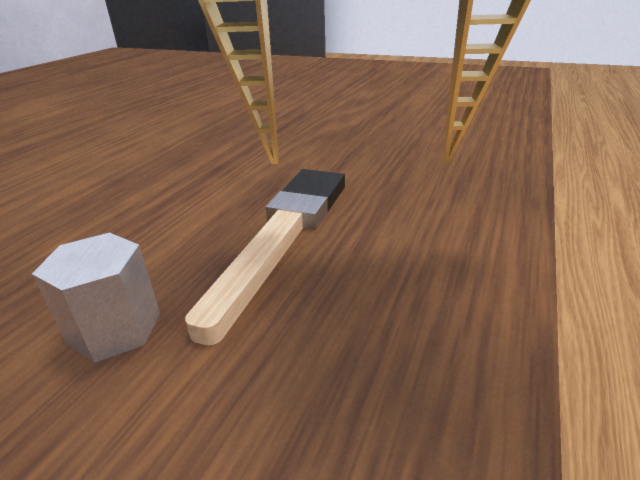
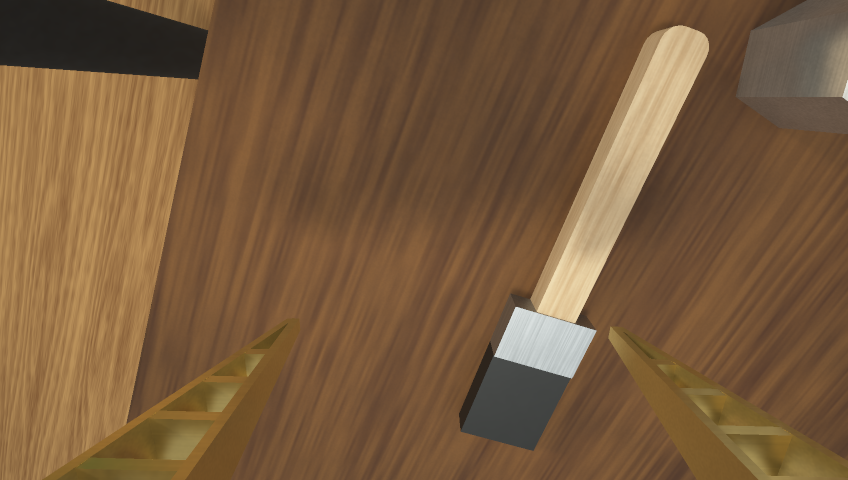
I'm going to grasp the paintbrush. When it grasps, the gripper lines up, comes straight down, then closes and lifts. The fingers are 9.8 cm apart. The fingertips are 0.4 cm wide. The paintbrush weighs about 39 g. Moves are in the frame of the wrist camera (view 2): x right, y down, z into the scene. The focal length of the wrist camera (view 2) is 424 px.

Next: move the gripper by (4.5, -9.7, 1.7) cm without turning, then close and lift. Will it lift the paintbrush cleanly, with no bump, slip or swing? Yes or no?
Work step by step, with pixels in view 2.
Open fingertips: (439, 42) and (714, 49)
Their height above the table: 0.9 cm
Way in: clear.
The fingers overlap it by 0.3 cm from their tips.
Width at the pads: 1.7 cm
Once gripped, the pads press on it head-on.
Weight: about 39 g
Center of mass: (559, 296), 10.4 cm horizontally from the middle of where it's gripped
The pads can hold that.
Answer: Yes
